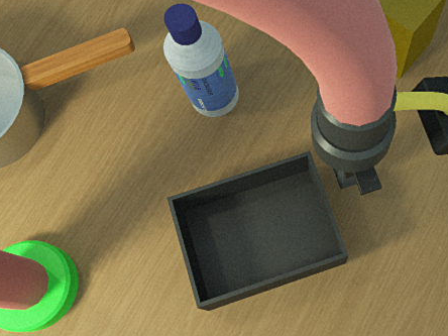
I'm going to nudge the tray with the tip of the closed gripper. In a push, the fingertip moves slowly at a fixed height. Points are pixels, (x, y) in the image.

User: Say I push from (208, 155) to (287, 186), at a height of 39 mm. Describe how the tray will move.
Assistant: It slides, and turns clockwise by about 25° (seen from above).
